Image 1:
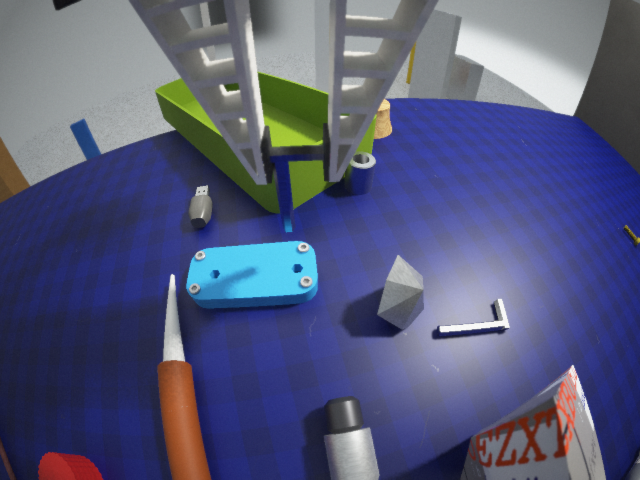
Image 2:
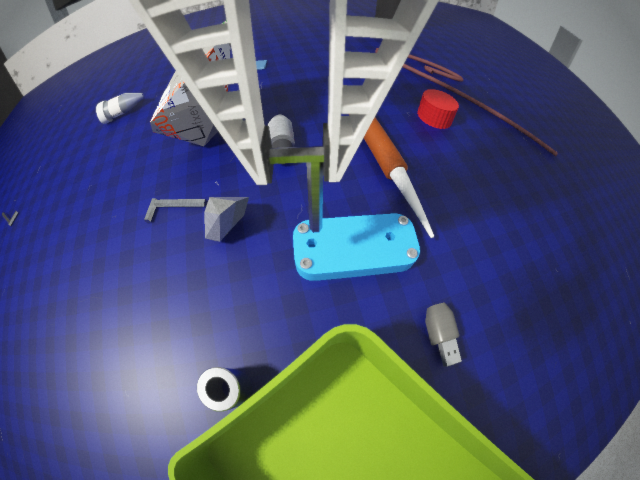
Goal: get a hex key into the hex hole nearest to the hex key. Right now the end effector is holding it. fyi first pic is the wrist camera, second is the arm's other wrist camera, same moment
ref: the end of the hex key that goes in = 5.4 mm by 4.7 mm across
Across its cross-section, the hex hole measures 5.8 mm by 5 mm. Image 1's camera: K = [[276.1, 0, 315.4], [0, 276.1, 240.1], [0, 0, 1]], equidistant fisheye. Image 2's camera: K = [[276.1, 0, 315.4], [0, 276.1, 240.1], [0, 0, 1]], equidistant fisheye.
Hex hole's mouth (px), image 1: (297,268)
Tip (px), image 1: (289,228)
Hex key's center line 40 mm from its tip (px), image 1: (279,153)
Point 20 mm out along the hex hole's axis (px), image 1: (294,242)
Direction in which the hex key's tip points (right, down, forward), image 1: [0.01, 0.55, 0.84]
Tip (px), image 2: (315,228)
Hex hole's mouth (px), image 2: (311,243)
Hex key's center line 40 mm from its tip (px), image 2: (314,153)
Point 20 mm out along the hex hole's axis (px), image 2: (311,222)
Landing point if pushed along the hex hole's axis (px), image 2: (315,252)
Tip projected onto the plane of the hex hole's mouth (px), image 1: (293,259)
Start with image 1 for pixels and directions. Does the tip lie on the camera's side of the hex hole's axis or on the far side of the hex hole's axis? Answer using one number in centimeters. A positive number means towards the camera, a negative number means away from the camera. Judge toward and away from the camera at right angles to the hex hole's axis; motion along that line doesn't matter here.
-0.5
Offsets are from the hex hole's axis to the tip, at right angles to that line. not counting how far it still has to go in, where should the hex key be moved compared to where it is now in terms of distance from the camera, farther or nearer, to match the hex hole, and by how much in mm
nearer, 5 mm
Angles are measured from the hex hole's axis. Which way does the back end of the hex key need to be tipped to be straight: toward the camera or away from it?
The back end needs to be tipped away from the camera.
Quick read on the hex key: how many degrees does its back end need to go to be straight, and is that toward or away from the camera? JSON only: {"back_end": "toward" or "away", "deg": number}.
{"back_end": "away", "deg": 5}
